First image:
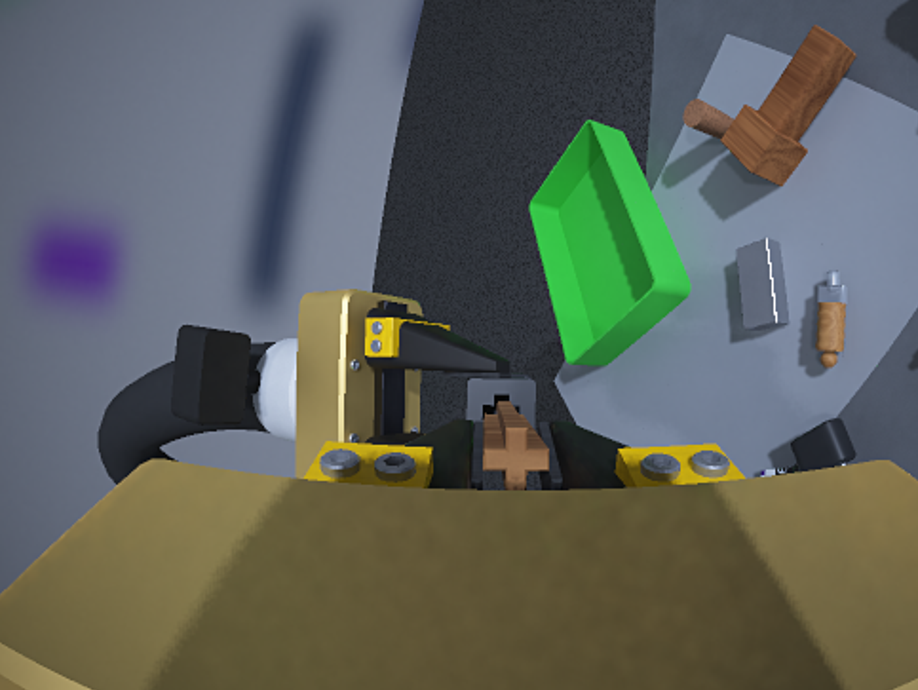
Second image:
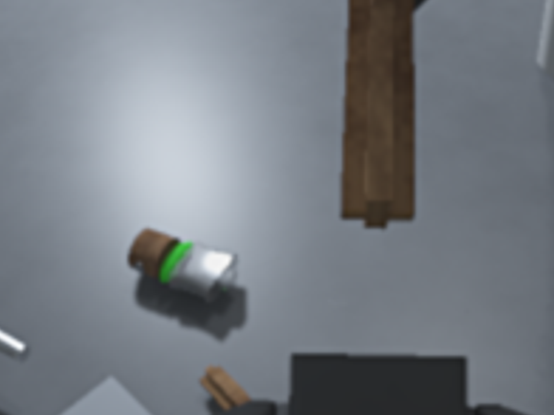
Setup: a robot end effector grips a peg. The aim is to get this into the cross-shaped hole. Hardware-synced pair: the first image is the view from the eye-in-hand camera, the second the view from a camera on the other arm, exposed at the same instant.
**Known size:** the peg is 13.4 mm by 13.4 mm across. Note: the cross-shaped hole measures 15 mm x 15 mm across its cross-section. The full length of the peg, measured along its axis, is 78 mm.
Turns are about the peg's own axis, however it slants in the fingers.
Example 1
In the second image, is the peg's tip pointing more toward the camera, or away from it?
toward
